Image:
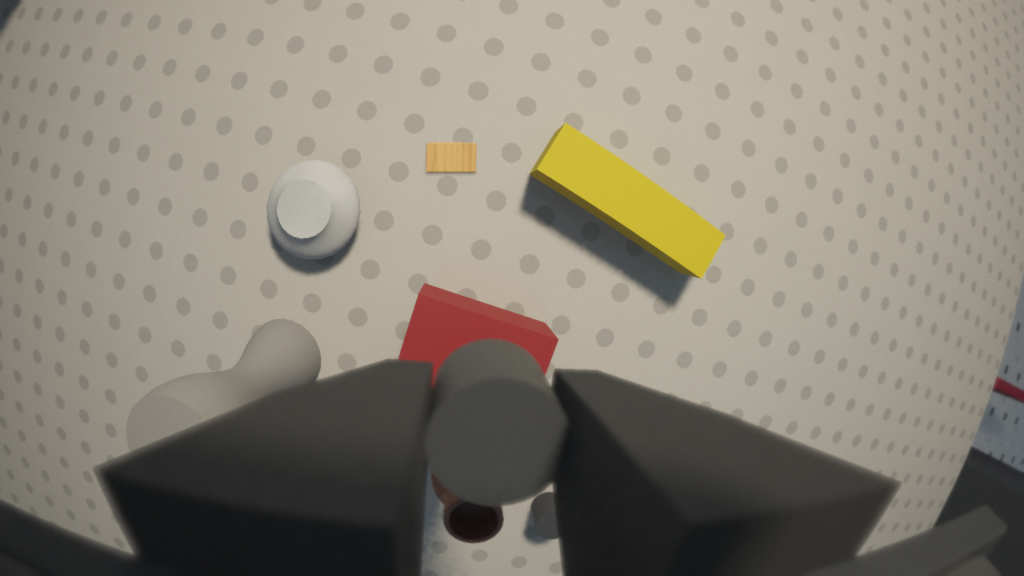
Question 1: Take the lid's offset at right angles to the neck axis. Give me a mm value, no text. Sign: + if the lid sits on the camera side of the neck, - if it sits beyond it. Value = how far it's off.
44

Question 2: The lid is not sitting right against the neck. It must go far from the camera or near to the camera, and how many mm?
Far from the camera, by 44 mm.

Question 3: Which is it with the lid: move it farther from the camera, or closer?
Move it farther from the camera, 44 mm.

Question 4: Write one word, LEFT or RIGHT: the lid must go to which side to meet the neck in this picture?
LEFT

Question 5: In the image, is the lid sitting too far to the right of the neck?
Yes
